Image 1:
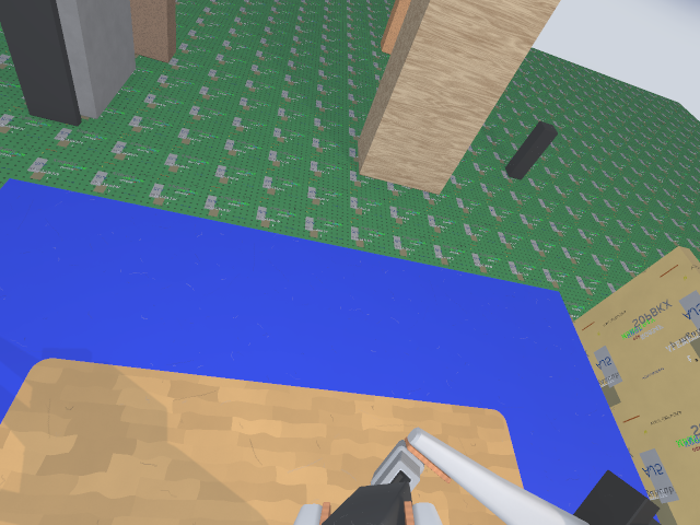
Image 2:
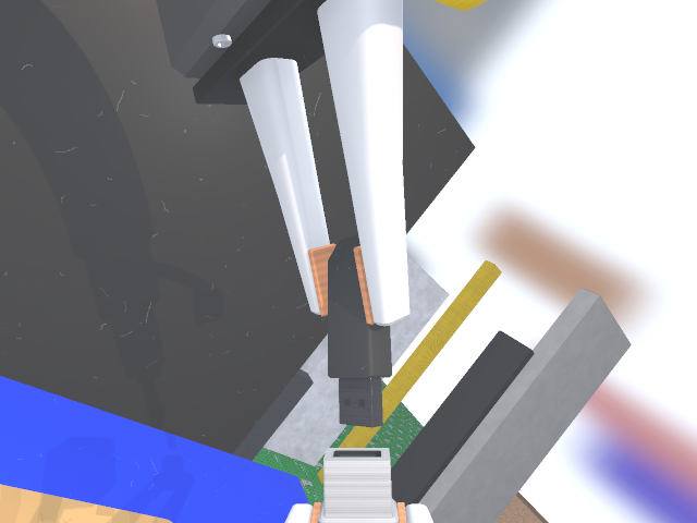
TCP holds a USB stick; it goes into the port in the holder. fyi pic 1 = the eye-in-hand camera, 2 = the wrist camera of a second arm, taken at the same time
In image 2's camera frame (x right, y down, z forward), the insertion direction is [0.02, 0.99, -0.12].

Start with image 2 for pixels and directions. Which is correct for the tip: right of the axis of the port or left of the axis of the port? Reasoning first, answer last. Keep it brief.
Tip at [360, 424], port at [357, 453]
Gap along the axis ≈ 6.9 mm
Pushed straight in, it lands at [361, 452]
Its miss has a component of 4.2 px right
Scale that way ≈ 3.83 px/mm
Offset = 4.2 / 3.83 = 1.1 mm
Answer: Right
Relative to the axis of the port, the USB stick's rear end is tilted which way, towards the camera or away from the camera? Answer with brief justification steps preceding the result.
Tip at [360, 424]
50 mm back along its center line: [356, 244]
If it were straight, that would be at [355, 238]
The difference has a component of 4.2 px away from the camera
At about 0.6 px/mm, that's 4.2 / 0.6 = 7.0 mm
Its rear end leans asin(7.0 / 50) = 8° that way, so its tip points towards the camera
Answer: Away
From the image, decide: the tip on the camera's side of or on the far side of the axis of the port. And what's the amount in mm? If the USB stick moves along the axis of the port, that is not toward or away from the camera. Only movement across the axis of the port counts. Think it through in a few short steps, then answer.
Image 2: tip at [360, 424], port at [357, 453]
Image 1: tip at [392, 491], port at [394, 488]
Let g be the gap along the axis, d the offset away from image 2's camera, and s the offset to the right in image 2
s ≈ 1.1 mm
In image 2 it looks 6.9 mm out along the axis: 0.95 g + 0.32 d = 6.9
In image 1 it looks -0.6 mm across the axis (right is positive): -0.9 d + 0.44 s = -0.6
Solving: g = 6.9 mm, d = 1.2 mm
Answer: Far side, 1.2 mm
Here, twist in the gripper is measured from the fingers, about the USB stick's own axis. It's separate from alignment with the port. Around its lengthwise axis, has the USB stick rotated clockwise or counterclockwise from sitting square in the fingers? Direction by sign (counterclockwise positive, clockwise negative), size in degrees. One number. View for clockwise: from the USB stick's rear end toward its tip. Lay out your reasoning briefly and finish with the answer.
Across its tip, its midline runs from [344, 423] to [378, 426]
Square in the fingers, that would run from [346, 422] to [376, 427]
So it's rolled about 7° counterclockwise
Answer: +7
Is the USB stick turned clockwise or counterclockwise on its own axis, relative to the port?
Clockwise
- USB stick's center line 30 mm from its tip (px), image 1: [372, 521]
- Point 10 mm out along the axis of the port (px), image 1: [393, 500]
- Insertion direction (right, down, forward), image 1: [0.17, 0.19, 0.97]
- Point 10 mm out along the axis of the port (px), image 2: [356, 413]
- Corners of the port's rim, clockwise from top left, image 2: [334, 450], [380, 450], [381, 457], [332, 457]
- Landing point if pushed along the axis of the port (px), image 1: [394, 483]
